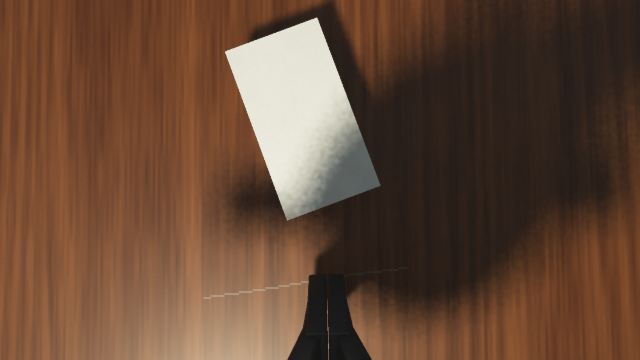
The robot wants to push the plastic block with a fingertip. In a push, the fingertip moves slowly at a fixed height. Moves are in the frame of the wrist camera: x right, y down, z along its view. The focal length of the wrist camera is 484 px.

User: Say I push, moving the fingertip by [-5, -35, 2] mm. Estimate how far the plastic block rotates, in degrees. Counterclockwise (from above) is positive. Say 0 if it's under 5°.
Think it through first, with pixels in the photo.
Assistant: The push goes from [326, 291] to [312, 192].
In the photo, it goes mostly up.
The center of mass is at [303, 124].
The push's line passes through the center of mass.
Pushing up, through the center of mass, slides it with almost no turn.
Answer: 0
